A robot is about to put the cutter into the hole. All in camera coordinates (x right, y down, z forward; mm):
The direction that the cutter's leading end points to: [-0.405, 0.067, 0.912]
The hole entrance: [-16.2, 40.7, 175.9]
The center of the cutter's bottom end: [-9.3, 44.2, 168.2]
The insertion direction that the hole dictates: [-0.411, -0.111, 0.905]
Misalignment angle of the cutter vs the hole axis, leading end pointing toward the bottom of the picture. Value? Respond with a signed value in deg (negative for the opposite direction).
10
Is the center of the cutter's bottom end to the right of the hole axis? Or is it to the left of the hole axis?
right
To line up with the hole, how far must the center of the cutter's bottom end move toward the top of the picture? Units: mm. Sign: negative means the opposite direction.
2.6
